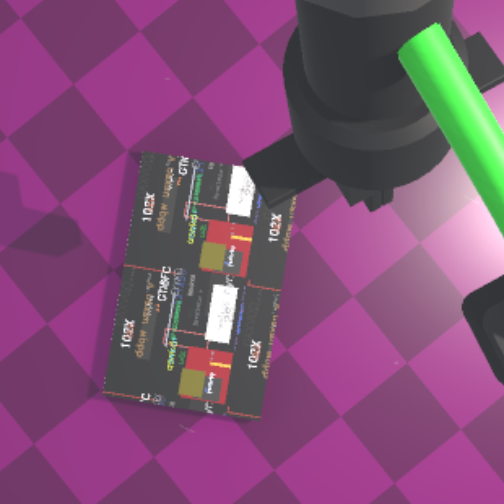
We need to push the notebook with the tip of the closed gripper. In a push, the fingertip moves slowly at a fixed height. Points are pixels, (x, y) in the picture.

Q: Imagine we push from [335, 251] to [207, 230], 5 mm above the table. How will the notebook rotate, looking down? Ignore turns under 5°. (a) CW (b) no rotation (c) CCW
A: c
